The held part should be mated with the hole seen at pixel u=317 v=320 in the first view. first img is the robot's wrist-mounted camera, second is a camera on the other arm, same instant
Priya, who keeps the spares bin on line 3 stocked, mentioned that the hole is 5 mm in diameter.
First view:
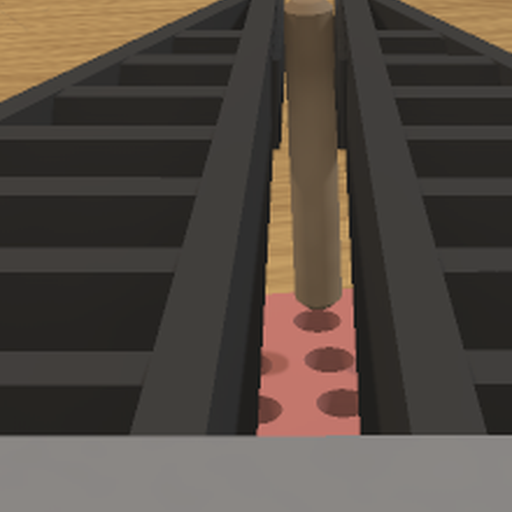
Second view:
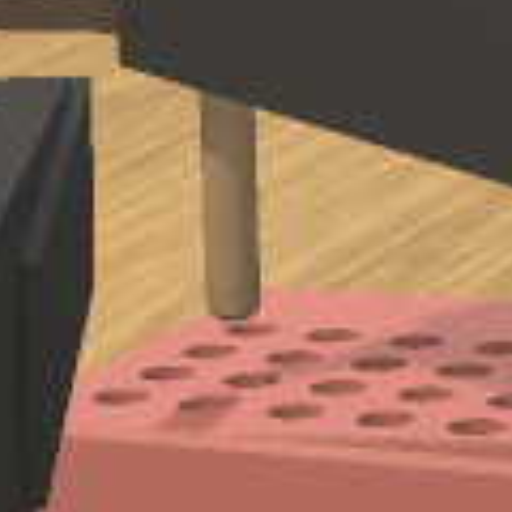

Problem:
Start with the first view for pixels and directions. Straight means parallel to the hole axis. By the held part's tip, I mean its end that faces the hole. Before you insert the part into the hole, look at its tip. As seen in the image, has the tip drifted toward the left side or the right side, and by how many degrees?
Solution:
The right side, 2 degrees
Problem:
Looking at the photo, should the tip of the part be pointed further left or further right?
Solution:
It should be pointed further left.
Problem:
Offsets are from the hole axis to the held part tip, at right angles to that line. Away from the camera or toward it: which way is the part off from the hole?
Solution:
toward
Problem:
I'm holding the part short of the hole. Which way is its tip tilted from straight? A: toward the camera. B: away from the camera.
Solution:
B
